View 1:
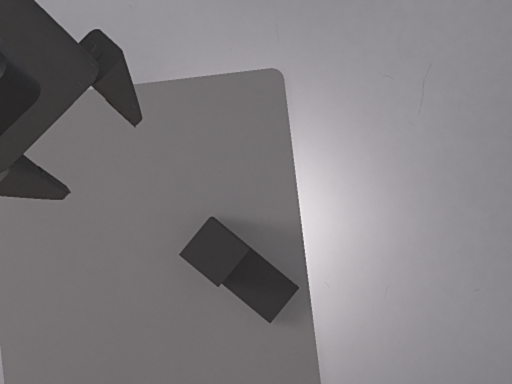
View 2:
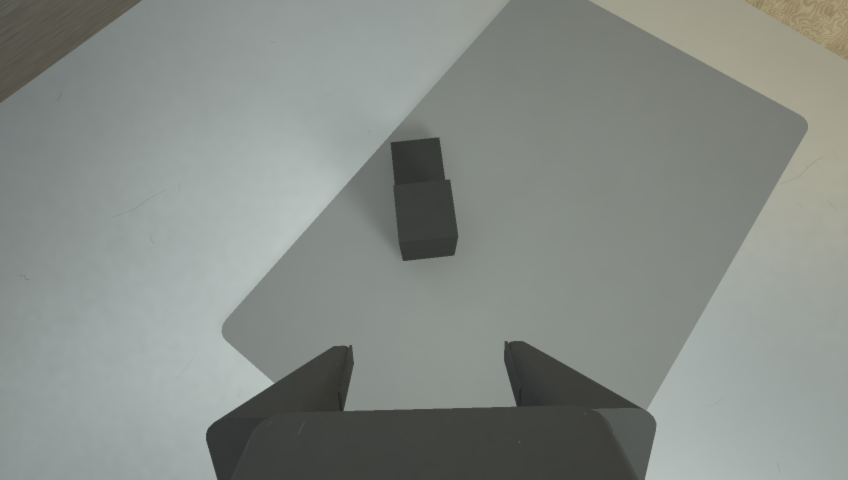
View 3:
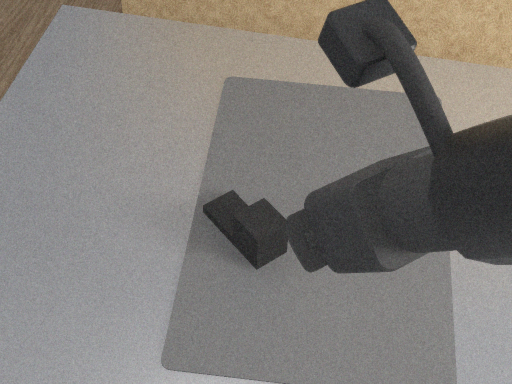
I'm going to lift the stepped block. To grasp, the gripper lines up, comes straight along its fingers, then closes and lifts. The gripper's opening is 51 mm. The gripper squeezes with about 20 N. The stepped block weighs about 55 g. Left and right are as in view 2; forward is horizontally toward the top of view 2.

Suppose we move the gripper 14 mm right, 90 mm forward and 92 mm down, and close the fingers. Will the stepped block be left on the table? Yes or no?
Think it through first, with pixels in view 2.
Open fingertips: (408, 207) and (493, 205)
Their height above the table: 28 mm
Way in: a finger hits the stepped block at (407, 223).
Answer: Yes

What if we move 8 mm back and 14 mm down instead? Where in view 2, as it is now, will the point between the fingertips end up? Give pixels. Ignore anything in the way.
(428, 375)

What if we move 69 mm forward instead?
(428, 168)

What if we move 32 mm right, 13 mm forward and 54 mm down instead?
(498, 329)

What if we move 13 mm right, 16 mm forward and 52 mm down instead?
(457, 323)
